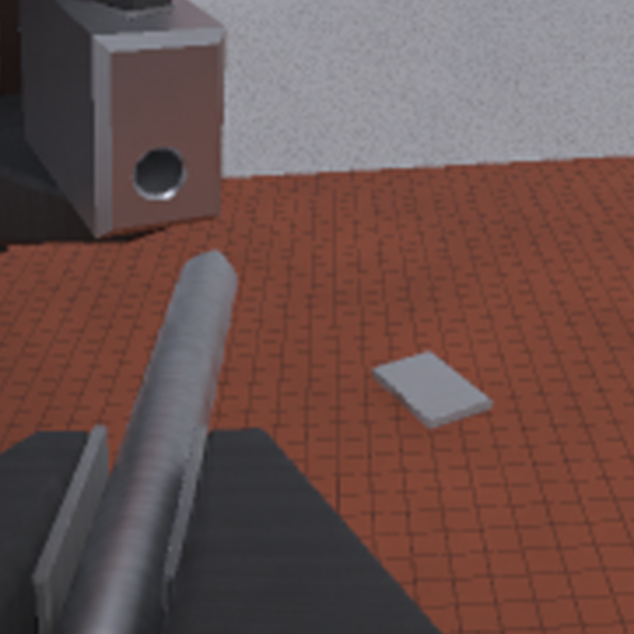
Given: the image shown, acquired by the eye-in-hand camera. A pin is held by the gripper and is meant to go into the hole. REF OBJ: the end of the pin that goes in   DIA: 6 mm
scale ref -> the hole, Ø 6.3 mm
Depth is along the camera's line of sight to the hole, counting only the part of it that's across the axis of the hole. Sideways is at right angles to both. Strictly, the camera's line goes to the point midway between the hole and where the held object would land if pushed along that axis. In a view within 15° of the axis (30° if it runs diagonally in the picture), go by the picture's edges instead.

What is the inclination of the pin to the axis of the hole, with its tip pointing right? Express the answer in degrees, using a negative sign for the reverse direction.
16

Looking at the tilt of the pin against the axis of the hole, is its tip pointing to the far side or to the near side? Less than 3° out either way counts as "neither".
Far side
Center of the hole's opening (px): (160, 173)
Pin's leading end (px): (215, 253)
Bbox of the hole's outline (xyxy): [136, 150, 184, 196]
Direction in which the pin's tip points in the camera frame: [-0.05, -0.26, 0.96]
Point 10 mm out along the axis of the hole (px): (189, 205)
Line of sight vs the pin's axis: 19°

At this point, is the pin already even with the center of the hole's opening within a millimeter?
No
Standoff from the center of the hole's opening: 21.0 mm
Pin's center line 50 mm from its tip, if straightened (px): (468, 538)
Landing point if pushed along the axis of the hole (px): (151, 181)
